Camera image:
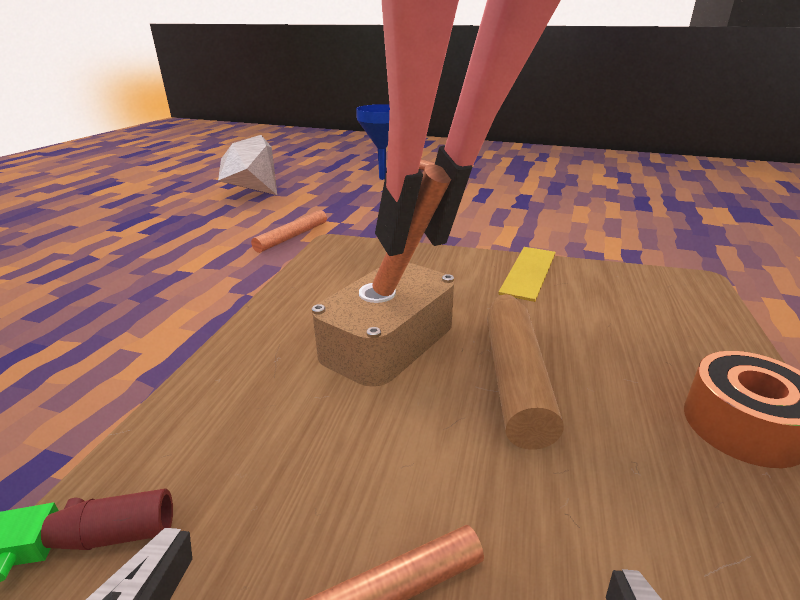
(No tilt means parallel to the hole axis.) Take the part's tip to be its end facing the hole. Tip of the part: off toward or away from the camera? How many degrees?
Away, 20°
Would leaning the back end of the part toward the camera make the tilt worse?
Yes
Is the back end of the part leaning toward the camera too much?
Yes
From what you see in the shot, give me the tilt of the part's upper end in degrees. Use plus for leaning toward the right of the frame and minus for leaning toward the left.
19°
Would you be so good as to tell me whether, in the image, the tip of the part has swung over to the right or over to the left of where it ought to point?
It has swung 19° over to the left.
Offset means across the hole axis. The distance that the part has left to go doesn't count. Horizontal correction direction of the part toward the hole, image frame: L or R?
L
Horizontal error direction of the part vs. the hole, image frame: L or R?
R
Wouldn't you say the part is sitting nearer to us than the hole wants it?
Yes
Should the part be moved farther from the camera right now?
Yes
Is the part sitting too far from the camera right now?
No
